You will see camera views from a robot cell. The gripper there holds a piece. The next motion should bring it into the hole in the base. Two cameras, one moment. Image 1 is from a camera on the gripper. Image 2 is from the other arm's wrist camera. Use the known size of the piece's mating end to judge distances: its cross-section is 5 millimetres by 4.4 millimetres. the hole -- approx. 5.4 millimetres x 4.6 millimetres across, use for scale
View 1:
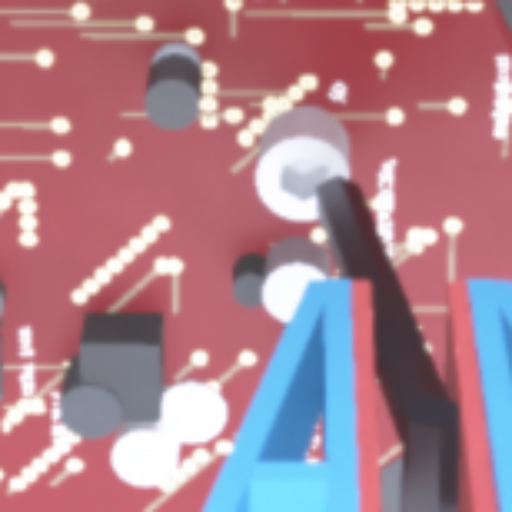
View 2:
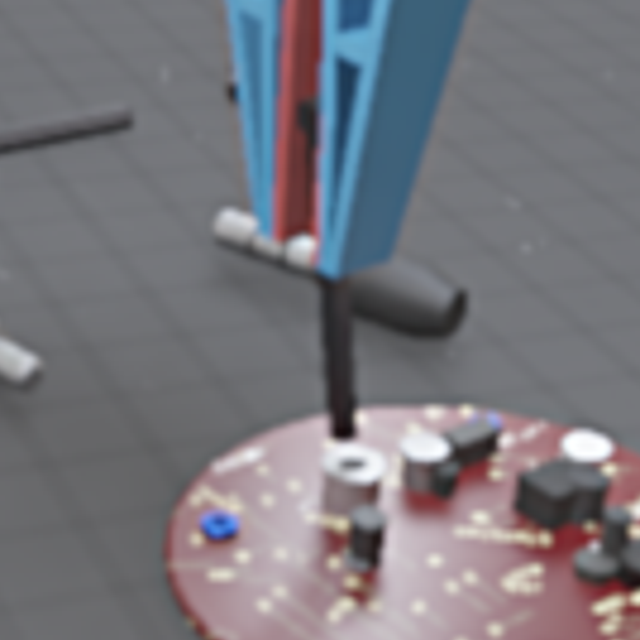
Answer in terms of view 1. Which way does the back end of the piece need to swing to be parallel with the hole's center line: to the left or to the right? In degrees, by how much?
9° left
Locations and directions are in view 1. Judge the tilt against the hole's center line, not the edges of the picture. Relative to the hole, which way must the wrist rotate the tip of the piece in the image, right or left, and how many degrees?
Right, 9 degrees
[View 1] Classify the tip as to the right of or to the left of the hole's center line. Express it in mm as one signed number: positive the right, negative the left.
3
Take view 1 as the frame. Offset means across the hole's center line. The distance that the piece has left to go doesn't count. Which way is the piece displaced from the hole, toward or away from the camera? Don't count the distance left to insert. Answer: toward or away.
away
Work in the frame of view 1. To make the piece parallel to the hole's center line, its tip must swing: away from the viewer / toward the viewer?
toward
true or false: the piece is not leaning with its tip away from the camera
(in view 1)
false
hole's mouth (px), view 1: [303, 179]
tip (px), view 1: [336, 196]
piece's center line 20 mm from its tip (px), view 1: [373, 290]
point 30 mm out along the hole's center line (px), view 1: [302, 343]
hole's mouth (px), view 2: [354, 463]
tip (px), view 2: [343, 438]
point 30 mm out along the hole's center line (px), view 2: [372, 266]
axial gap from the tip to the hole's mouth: 2 mm
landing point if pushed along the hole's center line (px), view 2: [342, 453]
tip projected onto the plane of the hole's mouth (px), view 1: [336, 184]
